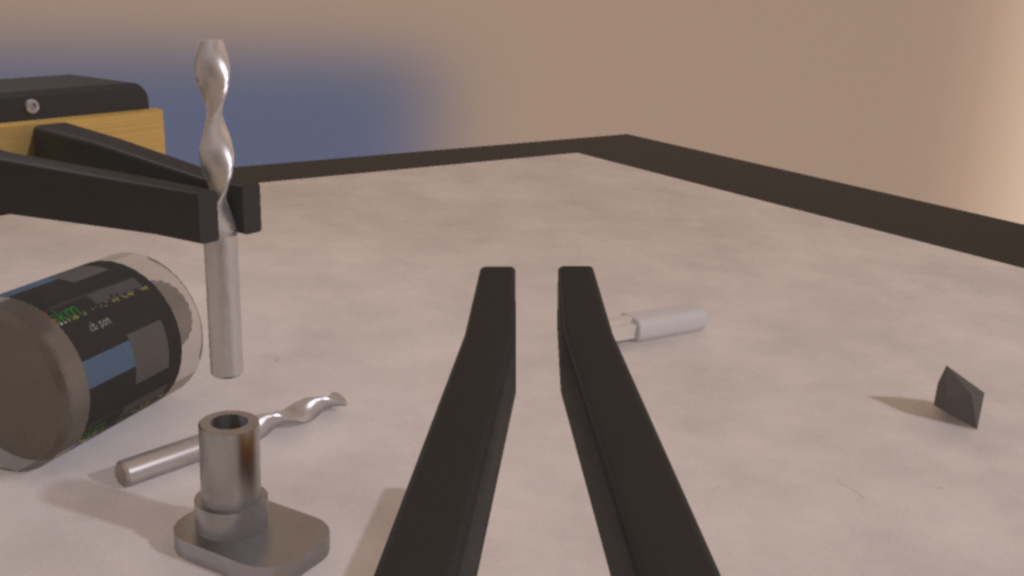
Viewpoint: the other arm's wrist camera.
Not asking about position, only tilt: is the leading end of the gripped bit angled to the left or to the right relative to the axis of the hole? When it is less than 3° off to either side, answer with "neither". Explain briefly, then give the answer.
Leading end at (227, 374)
50 mm back along its center line: (218, 201)
If it were straight, that would be at (222, 202)
The difference has a component of 3.5 px to the left
At about 3.81 px/mm, that's 3.5 / 3.81 = 0.9 mm
Its top leans asin(0.9 / 50) = 1° that way, so its leading end points to the right
So: neither
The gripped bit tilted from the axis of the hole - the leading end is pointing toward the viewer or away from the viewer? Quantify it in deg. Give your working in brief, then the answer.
If it were straight, the gripped bit would be seen about 69° from end-on
It's seen about 70° from end-on
Its top leans 70 - 69 = 1° away from the viewer, so its leading end points toward the viewer
So: 1° toward
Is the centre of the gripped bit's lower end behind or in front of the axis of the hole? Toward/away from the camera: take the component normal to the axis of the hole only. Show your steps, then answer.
Leading end at (227, 374), hole at (229, 421)
Gap along the axis ≈ 15.2 mm
Pushed straight in, it lands at (228, 424)
Its miss has a component of 2.2 px toward the viewer
Scale that way ≈ 1.41 px/mm
Offset = 2.2 / 1.41 = 1.6 mm
So: in front
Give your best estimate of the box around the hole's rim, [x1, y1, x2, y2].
[209, 414, 248, 429]
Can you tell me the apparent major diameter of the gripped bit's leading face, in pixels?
26
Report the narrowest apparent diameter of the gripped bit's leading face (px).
9
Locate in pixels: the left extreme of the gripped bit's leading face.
(214, 375)
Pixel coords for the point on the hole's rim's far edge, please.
(228, 414)
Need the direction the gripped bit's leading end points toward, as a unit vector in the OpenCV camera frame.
[-0.02, 0.96, 0.28]
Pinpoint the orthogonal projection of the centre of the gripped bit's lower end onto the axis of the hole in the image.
(227, 372)
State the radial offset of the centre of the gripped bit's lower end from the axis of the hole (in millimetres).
1.6
